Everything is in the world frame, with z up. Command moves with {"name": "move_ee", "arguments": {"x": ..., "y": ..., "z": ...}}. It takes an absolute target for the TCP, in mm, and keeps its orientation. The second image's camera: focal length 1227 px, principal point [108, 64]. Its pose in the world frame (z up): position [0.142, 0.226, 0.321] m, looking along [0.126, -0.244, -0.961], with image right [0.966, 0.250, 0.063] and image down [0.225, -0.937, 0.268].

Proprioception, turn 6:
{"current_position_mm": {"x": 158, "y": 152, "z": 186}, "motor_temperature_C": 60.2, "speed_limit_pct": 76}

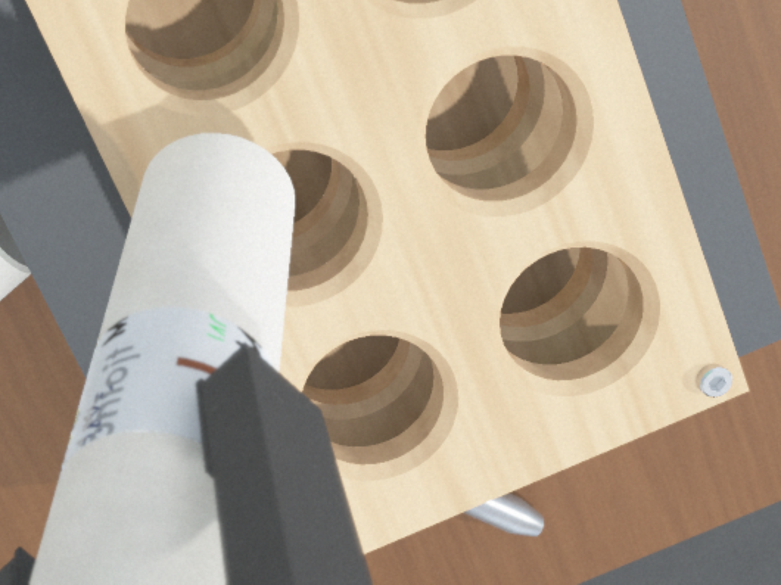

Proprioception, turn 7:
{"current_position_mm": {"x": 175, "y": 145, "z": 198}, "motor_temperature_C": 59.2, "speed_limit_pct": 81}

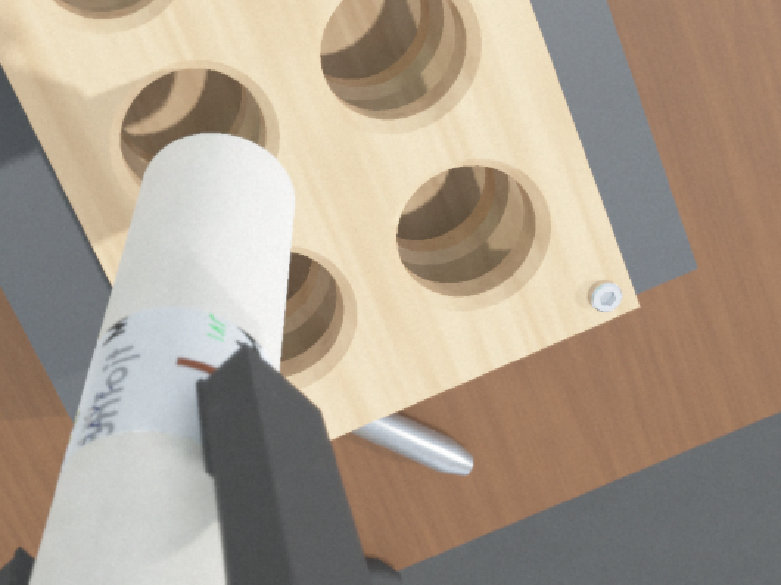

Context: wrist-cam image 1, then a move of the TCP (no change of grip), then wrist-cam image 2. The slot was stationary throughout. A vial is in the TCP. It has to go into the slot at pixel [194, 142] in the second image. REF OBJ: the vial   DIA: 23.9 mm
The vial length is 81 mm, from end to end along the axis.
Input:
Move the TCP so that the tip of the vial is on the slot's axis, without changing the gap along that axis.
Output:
{"name": "move_ee", "arguments": {"x": 174, "y": 145, "z": 198}}

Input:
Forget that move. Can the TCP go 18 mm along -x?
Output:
{"name": "move_ee", "arguments": {"x": 157, "y": 145, "z": 198}}

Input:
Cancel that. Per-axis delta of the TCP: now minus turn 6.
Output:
{"x": 17, "y": -7, "z": 12}
